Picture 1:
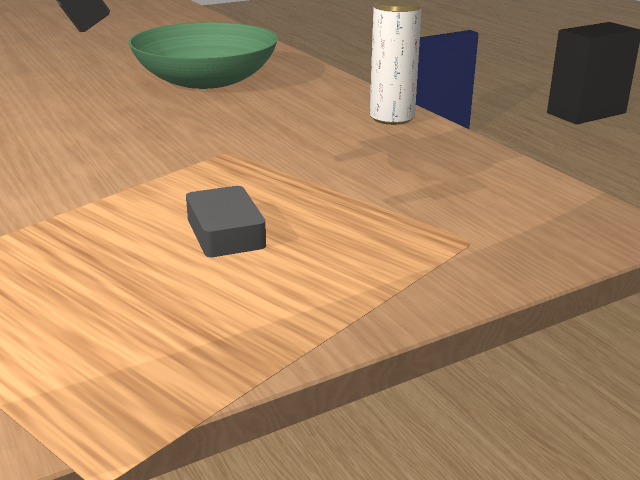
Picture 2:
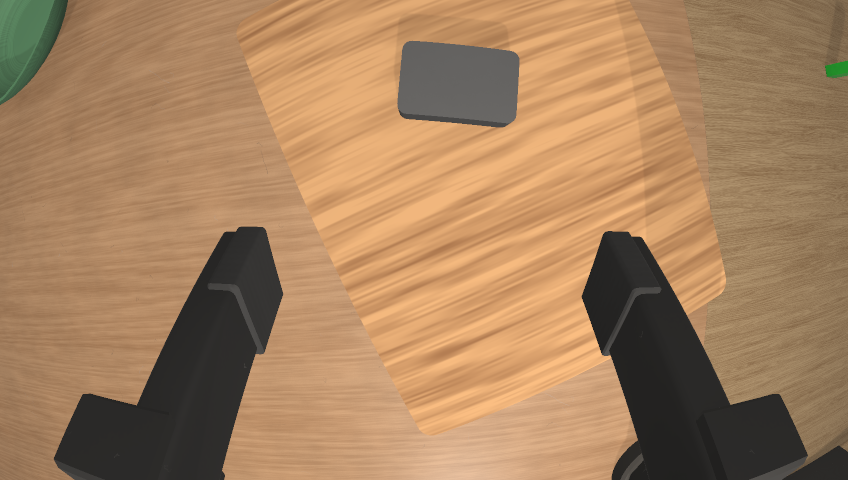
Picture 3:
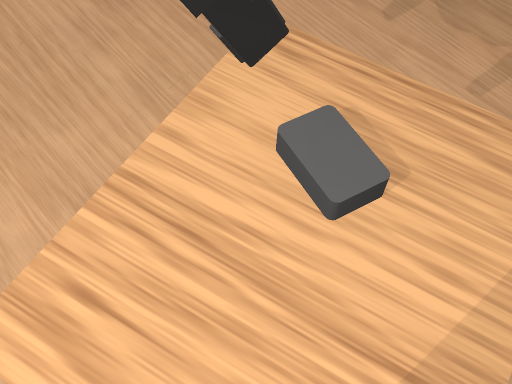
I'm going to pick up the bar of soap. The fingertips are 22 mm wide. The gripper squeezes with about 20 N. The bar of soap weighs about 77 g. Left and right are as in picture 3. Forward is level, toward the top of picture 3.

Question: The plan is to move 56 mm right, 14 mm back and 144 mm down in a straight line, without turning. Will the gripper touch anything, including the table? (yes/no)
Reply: no
